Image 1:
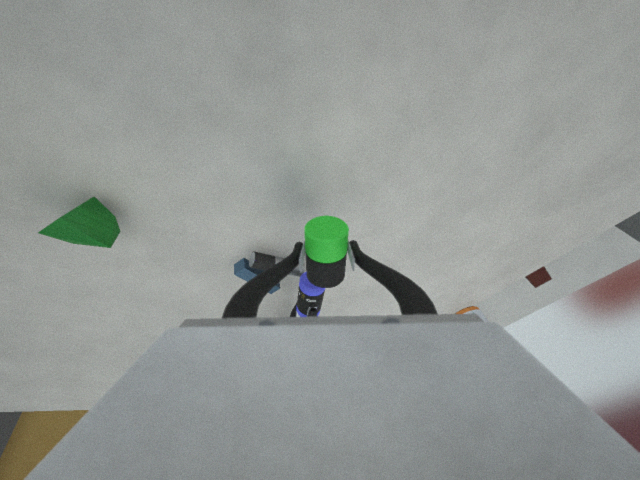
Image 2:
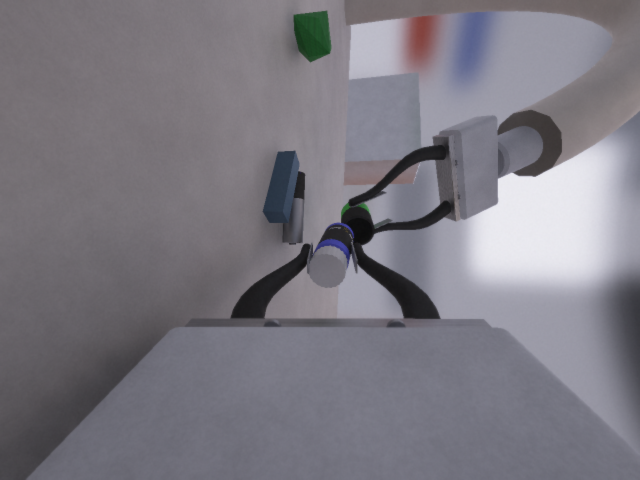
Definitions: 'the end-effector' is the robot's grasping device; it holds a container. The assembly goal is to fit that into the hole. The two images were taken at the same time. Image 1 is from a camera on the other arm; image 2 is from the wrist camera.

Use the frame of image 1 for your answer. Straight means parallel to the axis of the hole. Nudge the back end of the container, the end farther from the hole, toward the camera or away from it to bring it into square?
Toward the camera
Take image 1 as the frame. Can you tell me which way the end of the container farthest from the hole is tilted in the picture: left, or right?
Left
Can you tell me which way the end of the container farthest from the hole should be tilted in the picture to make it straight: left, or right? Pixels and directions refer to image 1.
Right
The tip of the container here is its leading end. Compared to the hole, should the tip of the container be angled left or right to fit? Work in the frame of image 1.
Left.
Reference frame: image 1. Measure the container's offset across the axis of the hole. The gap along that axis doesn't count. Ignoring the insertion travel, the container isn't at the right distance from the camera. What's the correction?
Bring it closer to the camera.
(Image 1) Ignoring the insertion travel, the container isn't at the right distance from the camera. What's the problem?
It's too far from the camera.
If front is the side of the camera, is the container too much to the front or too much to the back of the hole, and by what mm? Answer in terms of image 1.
Too much to the back, 13.7 mm.
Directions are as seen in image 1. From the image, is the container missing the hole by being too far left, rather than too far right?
Yes
